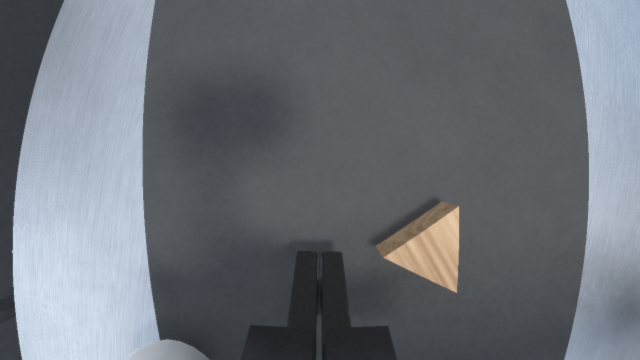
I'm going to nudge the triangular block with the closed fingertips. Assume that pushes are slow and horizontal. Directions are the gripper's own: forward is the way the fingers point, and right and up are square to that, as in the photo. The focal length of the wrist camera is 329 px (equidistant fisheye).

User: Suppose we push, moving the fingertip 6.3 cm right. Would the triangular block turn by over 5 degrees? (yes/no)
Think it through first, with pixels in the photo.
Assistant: The push goes from (319, 268) to (440, 265).
In the photo, it goes mostly right.
The center of mass is at (427, 247).
The push's line passes below the center of mass.
Pushing right, below the center of mass, turns it counterclockwise.
Answer: yes

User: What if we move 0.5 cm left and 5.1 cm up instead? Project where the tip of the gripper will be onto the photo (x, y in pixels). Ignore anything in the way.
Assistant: (308, 168)
